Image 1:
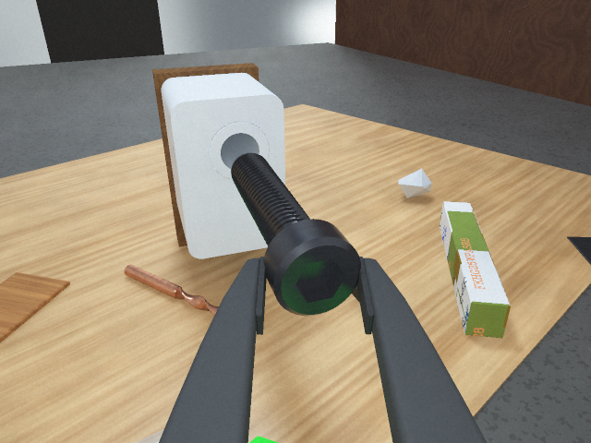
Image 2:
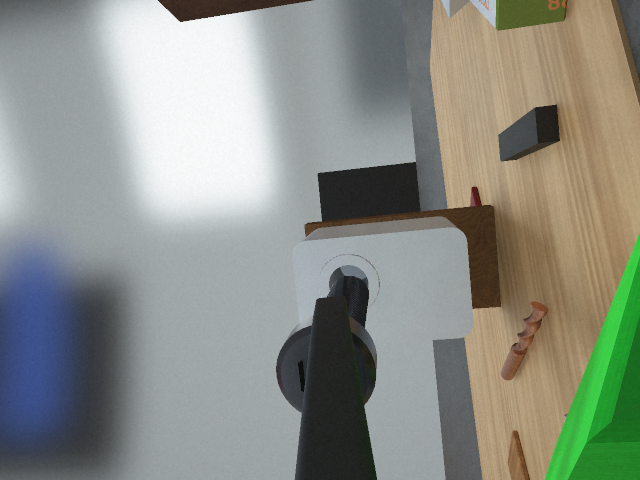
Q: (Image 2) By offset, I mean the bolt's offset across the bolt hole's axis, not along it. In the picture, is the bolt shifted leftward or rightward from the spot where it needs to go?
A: It's shifted rightward.

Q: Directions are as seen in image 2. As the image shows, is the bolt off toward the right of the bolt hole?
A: Yes

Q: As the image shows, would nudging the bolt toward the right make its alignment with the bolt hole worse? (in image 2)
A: Yes
